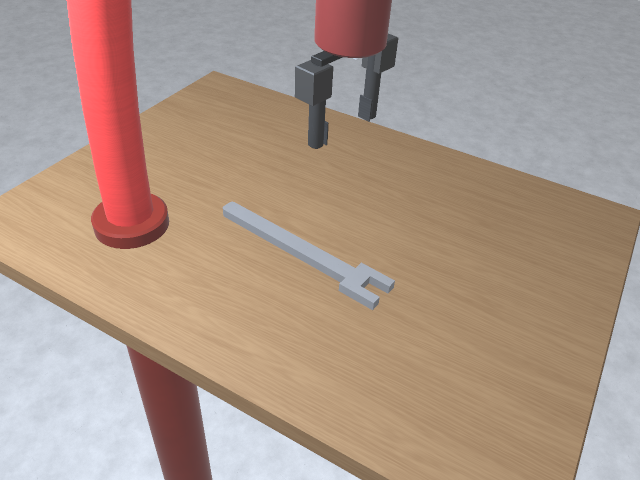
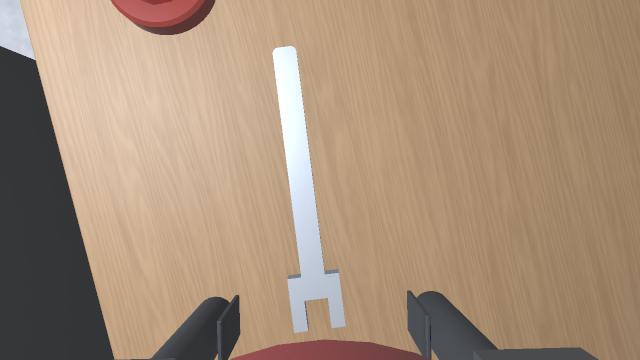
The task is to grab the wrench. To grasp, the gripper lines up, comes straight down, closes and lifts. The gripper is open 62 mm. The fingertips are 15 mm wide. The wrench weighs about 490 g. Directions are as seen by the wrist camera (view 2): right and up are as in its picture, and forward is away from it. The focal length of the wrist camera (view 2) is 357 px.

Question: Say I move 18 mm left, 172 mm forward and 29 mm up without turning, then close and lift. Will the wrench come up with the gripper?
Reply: Yes
